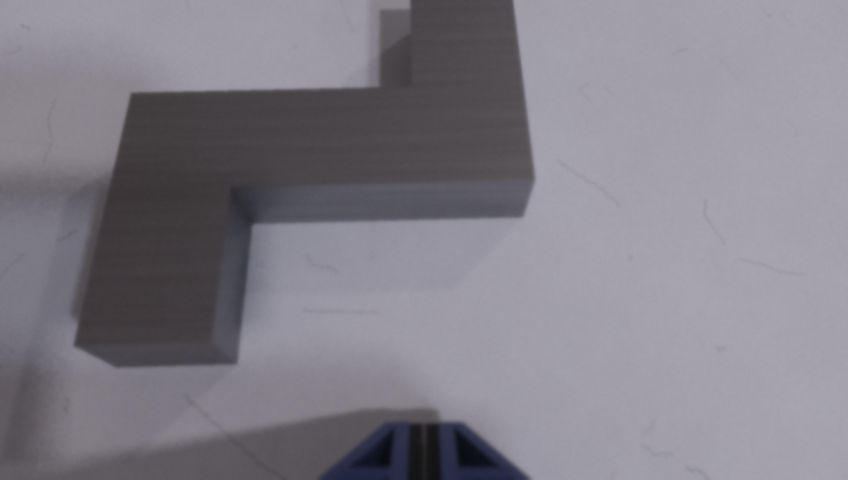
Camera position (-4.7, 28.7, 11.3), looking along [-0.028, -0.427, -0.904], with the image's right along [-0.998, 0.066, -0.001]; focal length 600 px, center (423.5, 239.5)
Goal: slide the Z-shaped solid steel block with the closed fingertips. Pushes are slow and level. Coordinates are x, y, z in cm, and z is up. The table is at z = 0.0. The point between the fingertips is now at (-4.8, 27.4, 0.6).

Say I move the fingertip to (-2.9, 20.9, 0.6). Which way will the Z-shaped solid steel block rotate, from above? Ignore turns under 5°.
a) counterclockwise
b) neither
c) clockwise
b

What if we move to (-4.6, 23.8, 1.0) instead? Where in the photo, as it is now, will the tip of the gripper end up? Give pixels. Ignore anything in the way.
(400, 240)

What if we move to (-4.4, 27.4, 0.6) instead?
(402, 442)
